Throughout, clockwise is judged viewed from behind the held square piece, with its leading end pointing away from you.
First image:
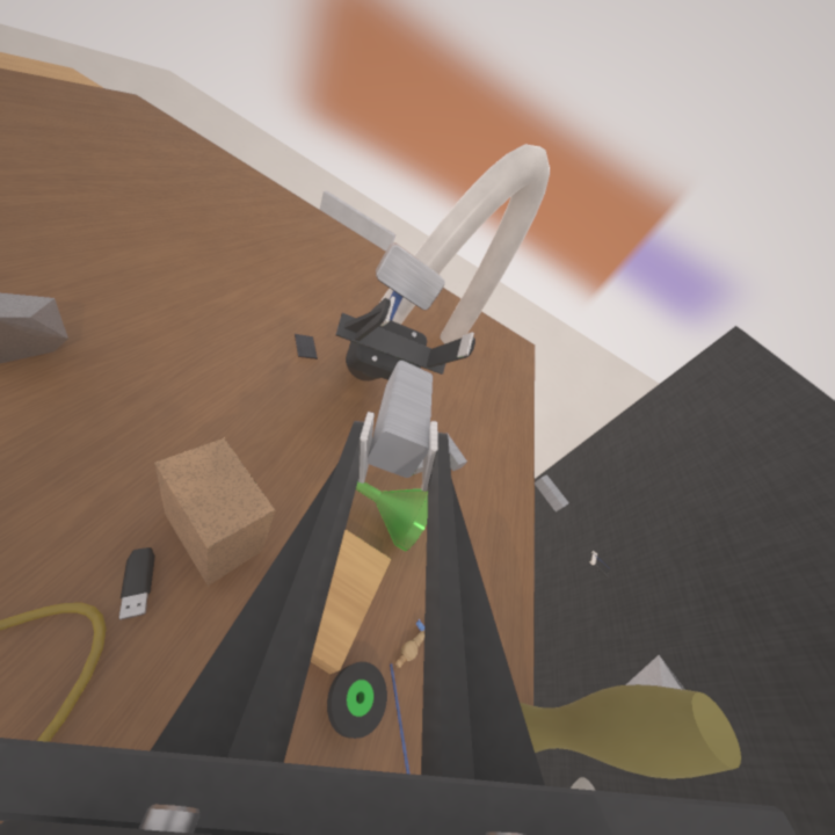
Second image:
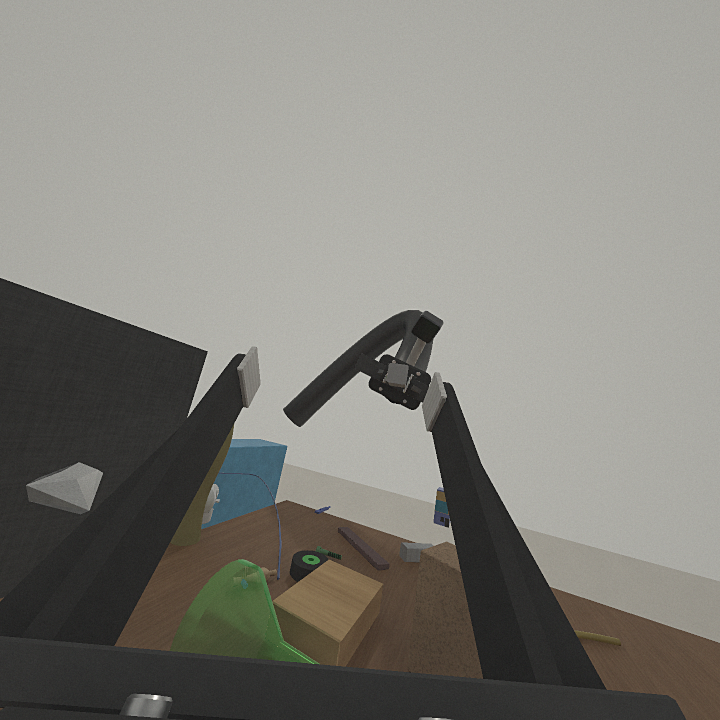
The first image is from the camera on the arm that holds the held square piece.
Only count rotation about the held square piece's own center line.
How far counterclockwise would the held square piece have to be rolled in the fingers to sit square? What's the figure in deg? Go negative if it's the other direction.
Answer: 18
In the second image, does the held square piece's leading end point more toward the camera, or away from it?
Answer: Toward
